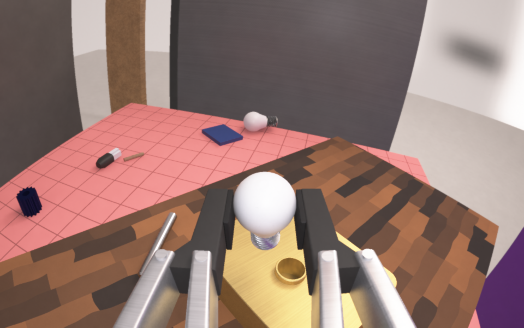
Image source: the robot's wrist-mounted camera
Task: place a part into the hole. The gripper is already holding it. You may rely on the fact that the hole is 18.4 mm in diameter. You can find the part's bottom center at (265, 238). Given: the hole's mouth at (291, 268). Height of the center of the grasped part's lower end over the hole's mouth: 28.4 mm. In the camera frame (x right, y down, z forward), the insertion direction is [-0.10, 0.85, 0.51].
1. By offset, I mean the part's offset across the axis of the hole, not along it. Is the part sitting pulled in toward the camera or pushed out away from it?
Pulled in toward the camera, 5 mm.

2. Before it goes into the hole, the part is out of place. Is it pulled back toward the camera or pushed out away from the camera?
Pulled back

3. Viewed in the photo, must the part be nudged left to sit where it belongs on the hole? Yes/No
No

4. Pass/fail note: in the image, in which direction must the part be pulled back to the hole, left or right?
Right

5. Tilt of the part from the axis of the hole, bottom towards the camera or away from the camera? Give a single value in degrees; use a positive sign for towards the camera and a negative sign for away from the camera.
-18

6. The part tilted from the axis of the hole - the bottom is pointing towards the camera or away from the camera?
away

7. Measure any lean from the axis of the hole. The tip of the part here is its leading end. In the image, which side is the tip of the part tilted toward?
Right

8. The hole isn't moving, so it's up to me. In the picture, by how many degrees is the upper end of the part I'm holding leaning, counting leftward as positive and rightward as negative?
3°
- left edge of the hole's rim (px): (277, 265)
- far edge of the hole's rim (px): (293, 258)
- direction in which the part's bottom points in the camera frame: [0.02, 0.66, 0.75]
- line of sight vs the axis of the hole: 40°
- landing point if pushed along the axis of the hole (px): (260, 268)
